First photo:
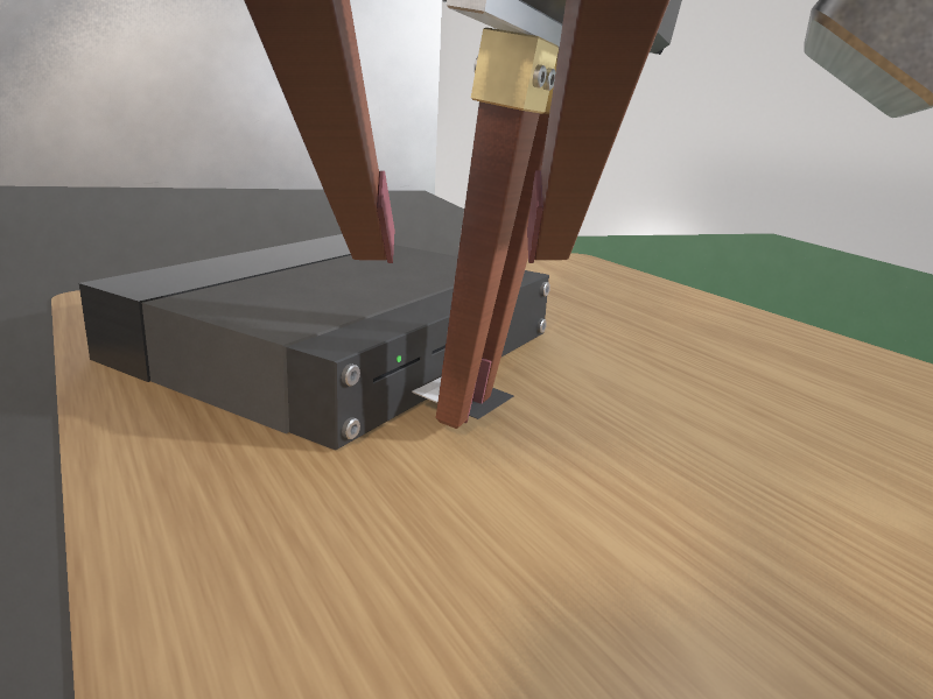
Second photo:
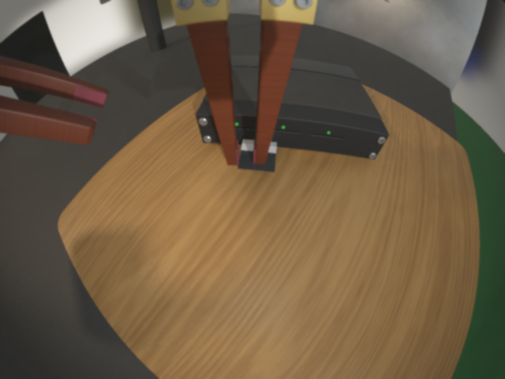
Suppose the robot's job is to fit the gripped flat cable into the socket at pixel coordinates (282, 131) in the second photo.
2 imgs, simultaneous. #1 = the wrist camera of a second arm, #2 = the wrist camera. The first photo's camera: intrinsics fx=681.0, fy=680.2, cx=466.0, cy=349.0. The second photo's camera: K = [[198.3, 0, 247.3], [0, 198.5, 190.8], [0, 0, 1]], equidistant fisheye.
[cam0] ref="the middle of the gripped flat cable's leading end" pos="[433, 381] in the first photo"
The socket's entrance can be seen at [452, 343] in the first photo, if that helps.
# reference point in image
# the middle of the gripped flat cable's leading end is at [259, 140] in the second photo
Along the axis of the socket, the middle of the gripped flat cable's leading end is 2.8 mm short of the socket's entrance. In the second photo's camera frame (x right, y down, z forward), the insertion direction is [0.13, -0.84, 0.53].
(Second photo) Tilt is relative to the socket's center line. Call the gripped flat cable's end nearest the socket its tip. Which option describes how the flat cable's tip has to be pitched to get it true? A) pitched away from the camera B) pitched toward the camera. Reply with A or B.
A
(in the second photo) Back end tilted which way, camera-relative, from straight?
Away from the camera.
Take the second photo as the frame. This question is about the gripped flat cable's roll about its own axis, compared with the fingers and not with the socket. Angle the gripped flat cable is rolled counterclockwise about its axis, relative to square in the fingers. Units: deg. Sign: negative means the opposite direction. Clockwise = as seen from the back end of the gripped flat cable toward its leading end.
1
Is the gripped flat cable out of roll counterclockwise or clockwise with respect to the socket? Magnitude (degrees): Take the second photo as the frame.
clockwise, 1 degree
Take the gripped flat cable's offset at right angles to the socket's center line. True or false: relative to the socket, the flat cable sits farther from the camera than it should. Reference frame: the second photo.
True
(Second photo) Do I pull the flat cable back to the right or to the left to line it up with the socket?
right
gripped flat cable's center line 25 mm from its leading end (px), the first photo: [495, 406]
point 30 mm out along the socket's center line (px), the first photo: [526, 362]
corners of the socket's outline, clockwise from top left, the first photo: [432, 351], [470, 333], [470, 336], [432, 354]
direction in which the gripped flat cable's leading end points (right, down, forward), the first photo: [-0.84, -0.31, 0.45]
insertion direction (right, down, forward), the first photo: [-0.85, -0.22, 0.48]
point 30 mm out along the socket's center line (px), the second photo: [282, 163]
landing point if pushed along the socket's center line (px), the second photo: [260, 138]
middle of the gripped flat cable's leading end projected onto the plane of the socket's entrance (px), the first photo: [426, 379]
